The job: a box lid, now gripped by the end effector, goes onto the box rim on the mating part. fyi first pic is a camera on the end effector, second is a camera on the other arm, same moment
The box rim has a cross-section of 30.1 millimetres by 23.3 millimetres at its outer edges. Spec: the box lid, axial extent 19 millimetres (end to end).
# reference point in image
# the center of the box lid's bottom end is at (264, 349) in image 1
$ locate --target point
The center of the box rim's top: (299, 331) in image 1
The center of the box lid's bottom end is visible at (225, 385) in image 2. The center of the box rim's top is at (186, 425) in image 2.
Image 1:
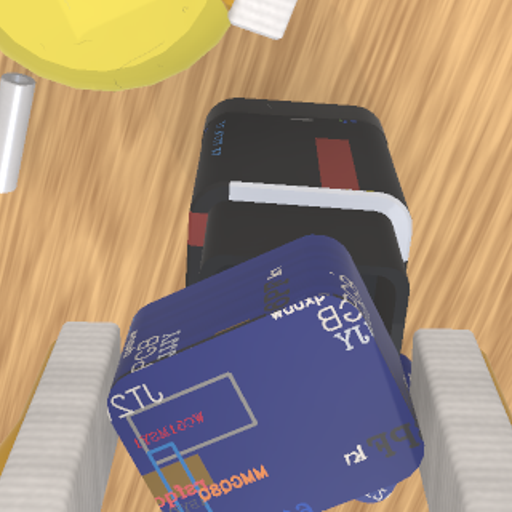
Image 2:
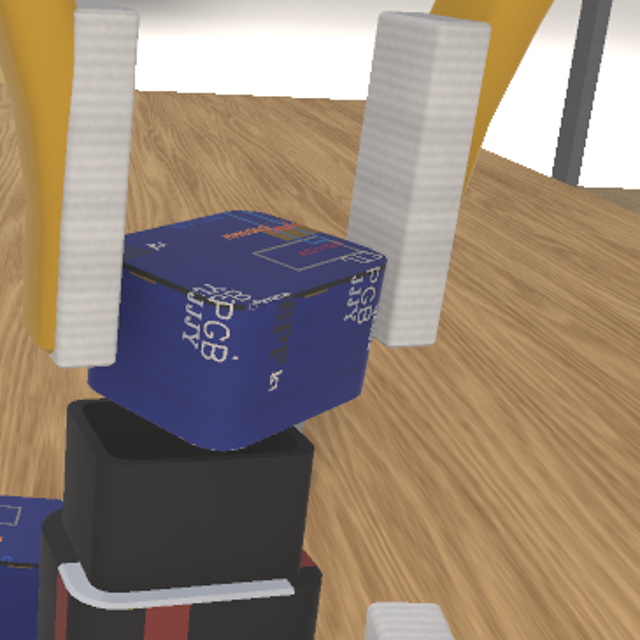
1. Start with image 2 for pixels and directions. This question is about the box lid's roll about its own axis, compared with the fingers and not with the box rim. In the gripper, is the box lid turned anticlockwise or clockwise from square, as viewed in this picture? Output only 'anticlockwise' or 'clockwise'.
anticlockwise

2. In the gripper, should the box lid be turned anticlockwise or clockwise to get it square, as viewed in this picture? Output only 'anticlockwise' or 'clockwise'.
clockwise

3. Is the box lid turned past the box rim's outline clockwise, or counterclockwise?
counterclockwise

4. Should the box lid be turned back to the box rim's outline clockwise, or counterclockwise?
clockwise

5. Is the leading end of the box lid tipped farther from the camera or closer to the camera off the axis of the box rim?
Farther

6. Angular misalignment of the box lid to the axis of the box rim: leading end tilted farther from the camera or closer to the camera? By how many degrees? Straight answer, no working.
Farther, 5°

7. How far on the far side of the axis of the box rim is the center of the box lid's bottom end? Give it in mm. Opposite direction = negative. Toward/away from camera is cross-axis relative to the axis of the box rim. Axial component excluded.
1.4

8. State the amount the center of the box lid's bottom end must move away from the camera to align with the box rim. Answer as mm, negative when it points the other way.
-1.4

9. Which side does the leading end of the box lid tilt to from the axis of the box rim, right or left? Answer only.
Left

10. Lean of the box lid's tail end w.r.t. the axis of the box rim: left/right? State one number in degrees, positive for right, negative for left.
2

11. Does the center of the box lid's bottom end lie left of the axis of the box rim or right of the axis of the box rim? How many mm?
Right, 4.8 mm

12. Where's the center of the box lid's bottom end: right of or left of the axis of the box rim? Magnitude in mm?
Right, 4.8 mm
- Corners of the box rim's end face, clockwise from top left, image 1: (200, 253), (413, 269), (392, 405), (193, 389)
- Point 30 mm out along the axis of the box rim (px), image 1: (307, 477)
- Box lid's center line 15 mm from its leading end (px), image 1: (264, 408)
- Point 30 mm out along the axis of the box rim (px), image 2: (204, 210)
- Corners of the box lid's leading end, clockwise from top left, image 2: (71, 380), (230, 327), (375, 390), (218, 460)
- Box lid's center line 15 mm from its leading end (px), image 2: (239, 283)
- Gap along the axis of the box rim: 5.8 mm
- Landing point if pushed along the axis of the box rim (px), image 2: (222, 425)
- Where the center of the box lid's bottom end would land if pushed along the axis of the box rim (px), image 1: (265, 326)

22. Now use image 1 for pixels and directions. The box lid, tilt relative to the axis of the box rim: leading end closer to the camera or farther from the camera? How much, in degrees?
Farther, 6°

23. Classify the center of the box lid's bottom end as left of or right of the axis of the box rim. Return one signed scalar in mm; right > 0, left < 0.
-4.9

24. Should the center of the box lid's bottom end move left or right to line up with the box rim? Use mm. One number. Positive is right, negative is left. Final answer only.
4.9
